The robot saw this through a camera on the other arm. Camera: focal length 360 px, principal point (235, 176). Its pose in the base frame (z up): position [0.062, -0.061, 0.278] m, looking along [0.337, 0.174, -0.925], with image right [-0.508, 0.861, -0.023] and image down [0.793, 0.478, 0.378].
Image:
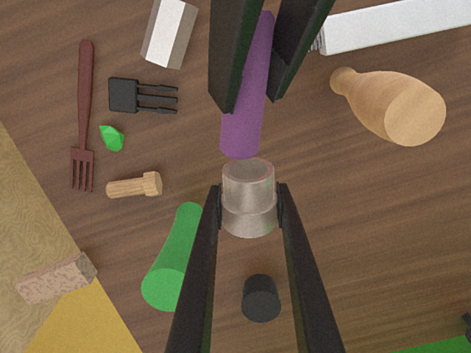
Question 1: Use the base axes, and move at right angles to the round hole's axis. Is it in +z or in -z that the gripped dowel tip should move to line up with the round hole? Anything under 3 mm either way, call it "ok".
ok
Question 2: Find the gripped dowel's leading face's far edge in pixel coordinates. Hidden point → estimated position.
(238, 148)
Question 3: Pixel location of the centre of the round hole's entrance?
(248, 168)
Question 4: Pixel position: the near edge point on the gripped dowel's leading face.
(238, 159)
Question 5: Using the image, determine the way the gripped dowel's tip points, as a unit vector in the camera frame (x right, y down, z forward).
[-0.09, 0.89, 0.45]
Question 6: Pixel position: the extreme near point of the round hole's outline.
(248, 179)
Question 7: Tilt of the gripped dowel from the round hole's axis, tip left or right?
left
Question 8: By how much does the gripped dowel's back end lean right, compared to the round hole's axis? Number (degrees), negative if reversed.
8
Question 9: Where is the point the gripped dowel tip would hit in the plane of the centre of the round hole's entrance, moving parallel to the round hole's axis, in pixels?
(239, 168)
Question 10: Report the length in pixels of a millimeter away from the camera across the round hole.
1.4
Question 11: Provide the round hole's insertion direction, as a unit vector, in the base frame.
[0.83, 0.54, -0.17]
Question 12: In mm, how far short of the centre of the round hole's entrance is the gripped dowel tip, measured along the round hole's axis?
6 mm
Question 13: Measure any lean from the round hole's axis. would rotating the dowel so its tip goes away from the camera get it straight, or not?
yes
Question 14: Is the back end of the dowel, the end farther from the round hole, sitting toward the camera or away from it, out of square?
Away from it
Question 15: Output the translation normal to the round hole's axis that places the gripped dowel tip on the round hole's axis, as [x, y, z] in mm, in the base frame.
[-1.7, 2.8, 0.3]
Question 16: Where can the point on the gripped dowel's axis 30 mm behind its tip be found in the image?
(247, 67)
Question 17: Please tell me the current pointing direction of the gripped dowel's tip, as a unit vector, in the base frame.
[0.90, 0.43, -0.08]
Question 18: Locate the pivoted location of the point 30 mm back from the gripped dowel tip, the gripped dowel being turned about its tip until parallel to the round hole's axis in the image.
(234, 69)
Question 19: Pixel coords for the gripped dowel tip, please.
(238, 153)
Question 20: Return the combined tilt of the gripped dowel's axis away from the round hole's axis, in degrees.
9°
